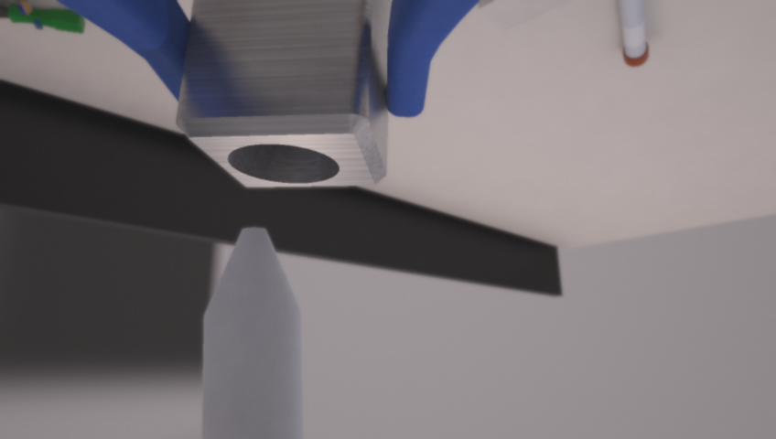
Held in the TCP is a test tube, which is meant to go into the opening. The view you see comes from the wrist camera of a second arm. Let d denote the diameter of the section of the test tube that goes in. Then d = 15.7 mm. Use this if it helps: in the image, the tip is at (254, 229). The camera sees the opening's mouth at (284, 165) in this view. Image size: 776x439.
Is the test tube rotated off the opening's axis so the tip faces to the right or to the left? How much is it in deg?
left, 5°
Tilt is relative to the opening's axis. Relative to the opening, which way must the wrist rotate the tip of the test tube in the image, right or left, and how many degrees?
Right, 5 degrees
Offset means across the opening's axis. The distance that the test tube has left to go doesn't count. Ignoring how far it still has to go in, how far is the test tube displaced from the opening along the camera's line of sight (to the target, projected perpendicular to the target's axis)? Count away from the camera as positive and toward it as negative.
+1.9 mm
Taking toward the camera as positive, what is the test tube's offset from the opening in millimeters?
-1.9 mm
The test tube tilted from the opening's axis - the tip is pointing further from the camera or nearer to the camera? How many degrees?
nearer, 3°
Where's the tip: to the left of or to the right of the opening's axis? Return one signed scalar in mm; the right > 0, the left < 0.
-4.2
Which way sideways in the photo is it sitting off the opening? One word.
left
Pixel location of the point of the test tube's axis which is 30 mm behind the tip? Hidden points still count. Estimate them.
(253, 413)
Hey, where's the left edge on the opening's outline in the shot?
(227, 159)
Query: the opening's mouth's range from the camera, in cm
9.3 cm
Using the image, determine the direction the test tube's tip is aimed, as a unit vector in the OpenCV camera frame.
[-0.05, -0.98, 0.18]
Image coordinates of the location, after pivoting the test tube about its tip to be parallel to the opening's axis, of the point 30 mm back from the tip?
(236, 415)
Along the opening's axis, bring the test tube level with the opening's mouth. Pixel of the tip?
(259, 166)
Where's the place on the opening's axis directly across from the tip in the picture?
(279, 228)
